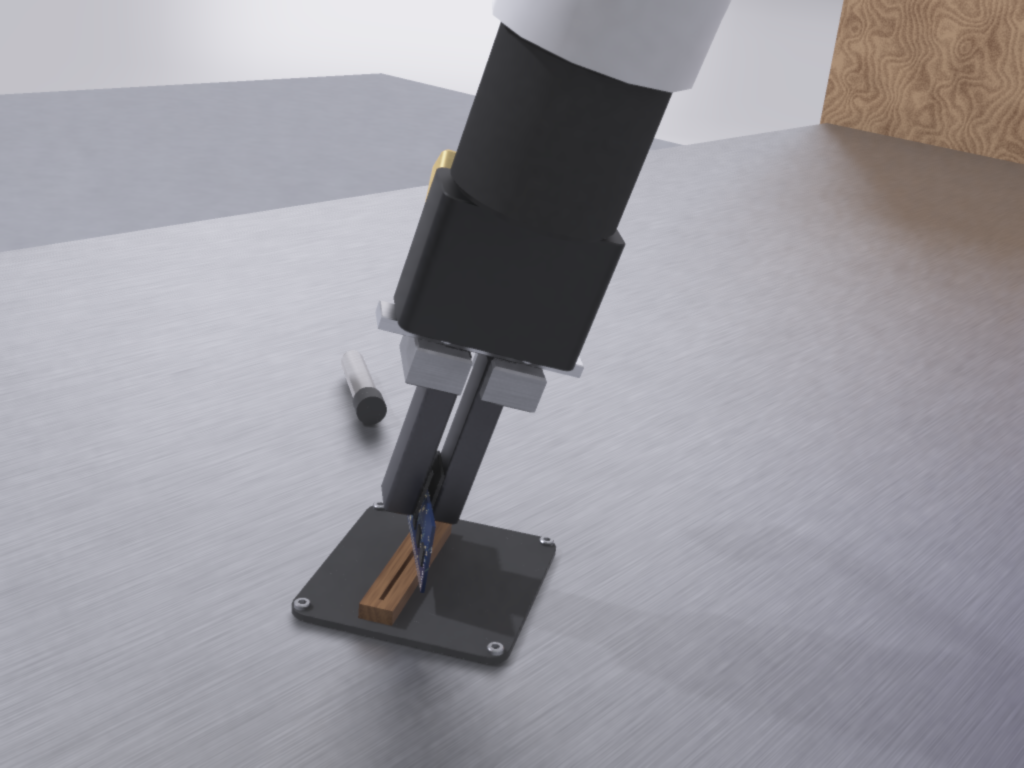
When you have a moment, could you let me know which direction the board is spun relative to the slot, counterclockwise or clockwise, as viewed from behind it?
Counterclockwise
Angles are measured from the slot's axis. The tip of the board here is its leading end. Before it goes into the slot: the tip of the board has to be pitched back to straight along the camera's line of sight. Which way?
Toward the lens
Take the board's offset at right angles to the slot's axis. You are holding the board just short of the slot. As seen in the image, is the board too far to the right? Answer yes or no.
Yes
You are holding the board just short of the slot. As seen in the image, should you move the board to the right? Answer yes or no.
No
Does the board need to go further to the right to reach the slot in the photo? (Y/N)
N
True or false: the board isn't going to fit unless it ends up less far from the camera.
True
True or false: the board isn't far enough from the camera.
False
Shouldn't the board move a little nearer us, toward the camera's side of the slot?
Yes
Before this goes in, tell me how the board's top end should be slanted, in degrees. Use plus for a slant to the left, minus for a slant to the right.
+4.0°
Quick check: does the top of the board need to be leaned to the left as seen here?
Yes.
